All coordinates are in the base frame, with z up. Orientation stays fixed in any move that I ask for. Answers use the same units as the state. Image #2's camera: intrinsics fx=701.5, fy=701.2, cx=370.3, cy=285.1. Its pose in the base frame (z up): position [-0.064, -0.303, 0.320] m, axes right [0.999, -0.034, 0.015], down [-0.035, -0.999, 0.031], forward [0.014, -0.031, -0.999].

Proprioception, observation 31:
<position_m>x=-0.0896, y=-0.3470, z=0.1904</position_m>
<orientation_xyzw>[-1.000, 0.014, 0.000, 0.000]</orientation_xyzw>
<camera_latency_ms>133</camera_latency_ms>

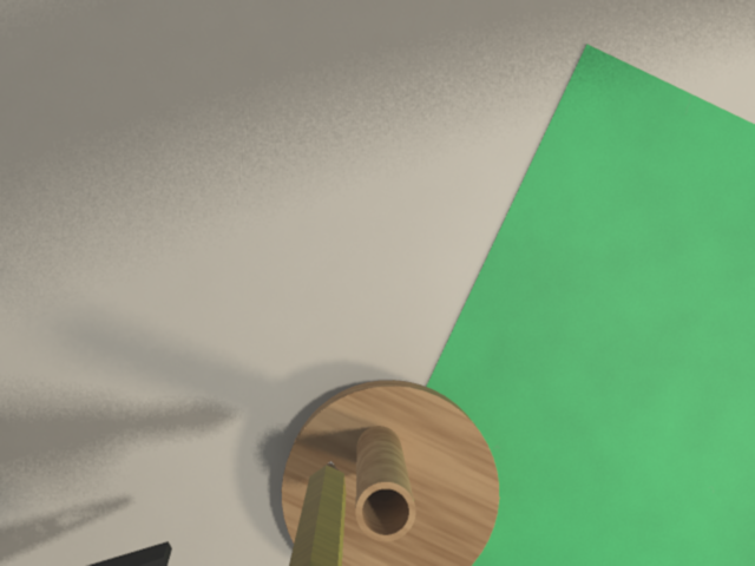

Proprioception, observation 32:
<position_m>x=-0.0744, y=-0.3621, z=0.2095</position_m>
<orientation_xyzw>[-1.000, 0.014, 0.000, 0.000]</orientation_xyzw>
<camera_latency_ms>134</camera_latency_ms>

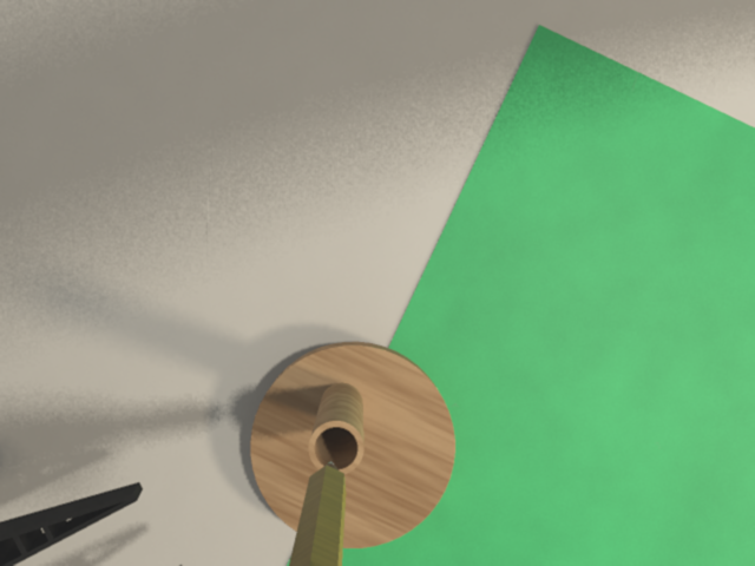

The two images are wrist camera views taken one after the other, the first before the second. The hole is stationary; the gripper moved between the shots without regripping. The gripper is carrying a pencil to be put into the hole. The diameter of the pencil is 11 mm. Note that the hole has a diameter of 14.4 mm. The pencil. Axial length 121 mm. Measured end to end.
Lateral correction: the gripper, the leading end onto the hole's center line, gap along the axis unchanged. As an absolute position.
x=-0.0735, y=-0.3629, z=0.2095
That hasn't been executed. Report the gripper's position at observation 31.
x=-0.0896, y=-0.3470, z=0.1904
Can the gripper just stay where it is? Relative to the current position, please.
x=0.0000, y=0.0000, z=0.0000
